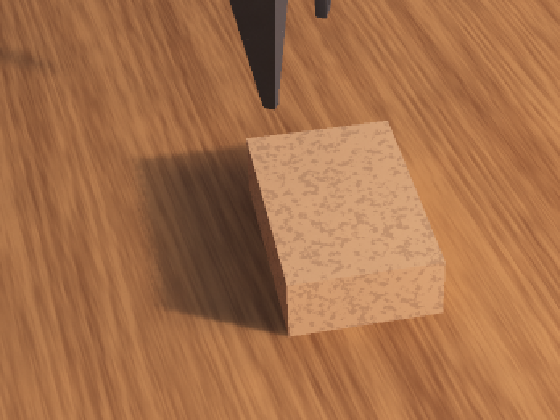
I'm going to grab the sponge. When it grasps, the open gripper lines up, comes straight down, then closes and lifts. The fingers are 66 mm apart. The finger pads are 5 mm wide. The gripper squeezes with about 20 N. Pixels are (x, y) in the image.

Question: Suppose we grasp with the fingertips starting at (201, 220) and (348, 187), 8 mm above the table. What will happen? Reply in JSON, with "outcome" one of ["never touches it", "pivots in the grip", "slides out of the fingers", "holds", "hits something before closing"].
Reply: {"outcome": "hits something before closing"}
